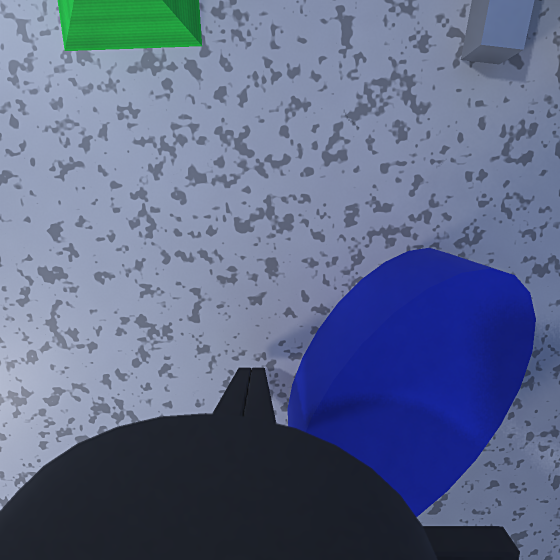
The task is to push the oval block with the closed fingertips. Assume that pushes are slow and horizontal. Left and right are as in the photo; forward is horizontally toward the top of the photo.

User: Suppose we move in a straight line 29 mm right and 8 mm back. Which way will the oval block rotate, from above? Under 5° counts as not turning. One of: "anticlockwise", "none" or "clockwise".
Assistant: anticlockwise

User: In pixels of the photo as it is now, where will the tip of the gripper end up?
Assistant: [326, 391]

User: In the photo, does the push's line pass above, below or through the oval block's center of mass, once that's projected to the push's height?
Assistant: Below it
